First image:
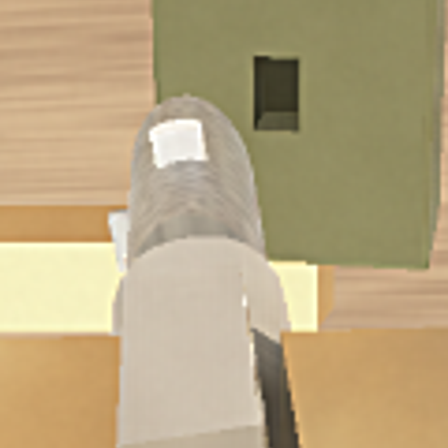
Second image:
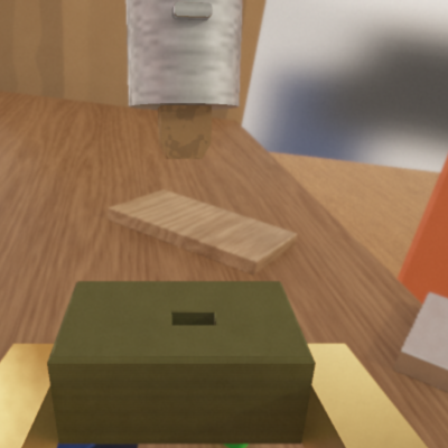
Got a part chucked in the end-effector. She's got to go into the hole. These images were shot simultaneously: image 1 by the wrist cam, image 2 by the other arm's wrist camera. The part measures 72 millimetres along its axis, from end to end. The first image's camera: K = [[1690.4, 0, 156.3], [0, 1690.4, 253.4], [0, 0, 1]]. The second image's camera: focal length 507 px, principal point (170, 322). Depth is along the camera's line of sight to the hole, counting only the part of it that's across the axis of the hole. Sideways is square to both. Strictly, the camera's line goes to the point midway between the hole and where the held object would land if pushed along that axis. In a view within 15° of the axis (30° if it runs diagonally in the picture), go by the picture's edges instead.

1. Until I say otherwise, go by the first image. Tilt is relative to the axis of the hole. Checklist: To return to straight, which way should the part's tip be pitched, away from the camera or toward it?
The tip should be pitched 7° toward the camera.
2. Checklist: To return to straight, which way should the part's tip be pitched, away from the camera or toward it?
The tip should be pitched 7° toward the camera.
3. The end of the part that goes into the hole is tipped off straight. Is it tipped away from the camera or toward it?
away
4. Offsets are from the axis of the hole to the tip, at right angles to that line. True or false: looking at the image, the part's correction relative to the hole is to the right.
True
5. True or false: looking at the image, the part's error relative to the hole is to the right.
False
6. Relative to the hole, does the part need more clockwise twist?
Yes.
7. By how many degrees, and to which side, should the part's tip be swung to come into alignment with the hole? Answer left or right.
11 degrees, right
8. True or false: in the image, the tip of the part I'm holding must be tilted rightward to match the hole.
True
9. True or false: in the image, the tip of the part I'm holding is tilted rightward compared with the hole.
False
